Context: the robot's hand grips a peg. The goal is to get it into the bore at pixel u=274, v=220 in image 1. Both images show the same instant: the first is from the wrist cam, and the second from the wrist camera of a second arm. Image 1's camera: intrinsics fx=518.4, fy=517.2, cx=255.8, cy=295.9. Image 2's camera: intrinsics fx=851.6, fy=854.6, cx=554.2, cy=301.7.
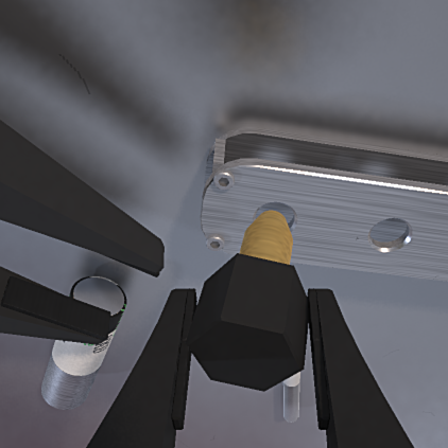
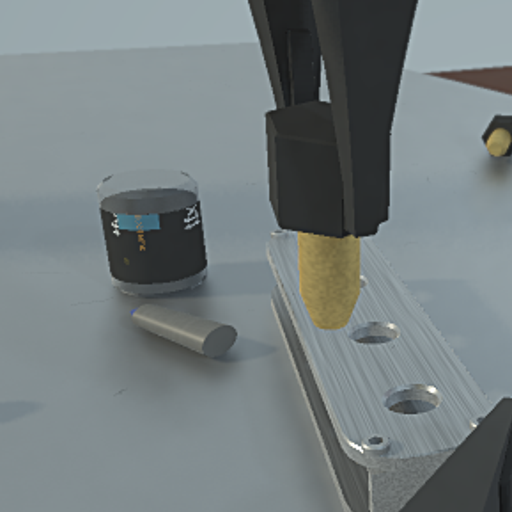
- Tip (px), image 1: (272, 222)
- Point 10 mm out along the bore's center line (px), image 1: (275, 242)
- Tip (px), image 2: (330, 320)
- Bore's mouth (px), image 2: (412, 398)
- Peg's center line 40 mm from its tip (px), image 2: (328, 131)
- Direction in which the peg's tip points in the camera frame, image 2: [-0.12, 0.85, 0.51]
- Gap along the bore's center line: 24.1 mm
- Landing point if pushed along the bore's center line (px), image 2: (337, 423)
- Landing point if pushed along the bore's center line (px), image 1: (270, 167)

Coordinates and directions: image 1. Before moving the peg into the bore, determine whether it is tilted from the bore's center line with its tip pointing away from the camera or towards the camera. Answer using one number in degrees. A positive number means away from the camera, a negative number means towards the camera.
+1

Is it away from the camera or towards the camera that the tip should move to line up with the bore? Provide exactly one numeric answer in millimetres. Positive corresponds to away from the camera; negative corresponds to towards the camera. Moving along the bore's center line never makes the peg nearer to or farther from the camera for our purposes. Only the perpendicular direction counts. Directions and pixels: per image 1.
+18.4

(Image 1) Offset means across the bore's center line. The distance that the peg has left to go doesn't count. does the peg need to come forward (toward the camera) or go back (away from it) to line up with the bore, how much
back, 18.4 mm

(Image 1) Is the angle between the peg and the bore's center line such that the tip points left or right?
Right

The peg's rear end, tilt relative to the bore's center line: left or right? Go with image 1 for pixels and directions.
Left

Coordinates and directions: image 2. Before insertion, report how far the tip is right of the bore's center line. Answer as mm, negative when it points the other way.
-16.4
